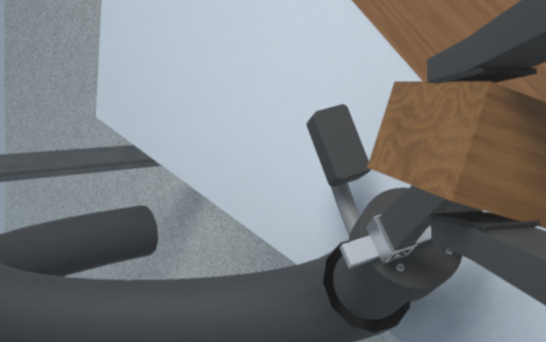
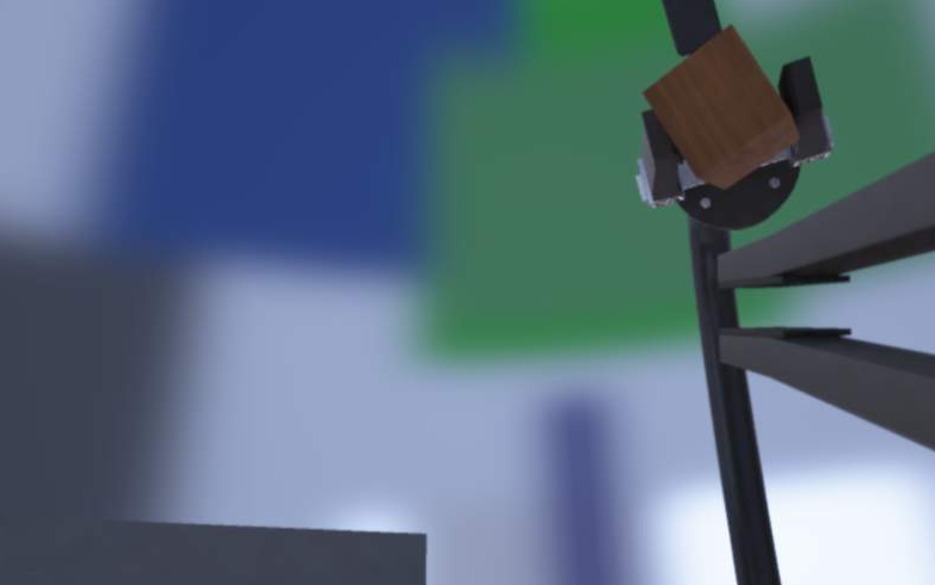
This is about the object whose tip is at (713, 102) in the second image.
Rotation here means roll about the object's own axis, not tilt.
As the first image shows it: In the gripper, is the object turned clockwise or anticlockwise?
Clockwise
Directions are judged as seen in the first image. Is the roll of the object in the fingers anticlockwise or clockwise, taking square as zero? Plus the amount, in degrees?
Clockwise, 17°
